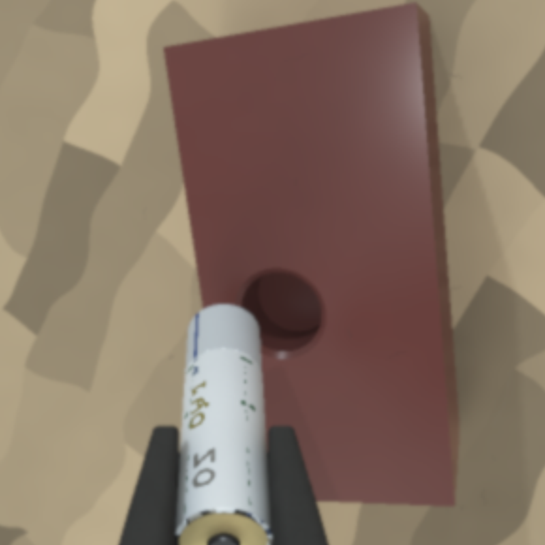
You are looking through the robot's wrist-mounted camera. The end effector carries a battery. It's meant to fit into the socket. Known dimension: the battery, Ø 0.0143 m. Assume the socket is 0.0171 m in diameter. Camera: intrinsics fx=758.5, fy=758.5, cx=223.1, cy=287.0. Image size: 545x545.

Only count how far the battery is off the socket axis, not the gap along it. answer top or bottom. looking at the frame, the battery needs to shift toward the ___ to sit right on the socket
top
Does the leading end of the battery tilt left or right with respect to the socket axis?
Left
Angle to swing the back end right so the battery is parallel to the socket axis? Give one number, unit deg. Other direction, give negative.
-17
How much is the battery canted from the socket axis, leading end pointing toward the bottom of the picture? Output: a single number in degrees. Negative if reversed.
-18
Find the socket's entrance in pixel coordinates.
(279, 314)
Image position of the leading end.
(223, 332)
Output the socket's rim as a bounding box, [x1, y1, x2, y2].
[239, 273, 320, 353]
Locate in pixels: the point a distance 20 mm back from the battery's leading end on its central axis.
(223, 401)
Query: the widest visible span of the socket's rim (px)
84
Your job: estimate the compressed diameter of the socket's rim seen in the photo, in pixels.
77
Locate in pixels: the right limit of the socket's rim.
(320, 318)
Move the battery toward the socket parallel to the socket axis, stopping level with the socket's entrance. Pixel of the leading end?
(234, 321)
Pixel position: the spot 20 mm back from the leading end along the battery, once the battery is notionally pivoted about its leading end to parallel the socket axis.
(188, 368)
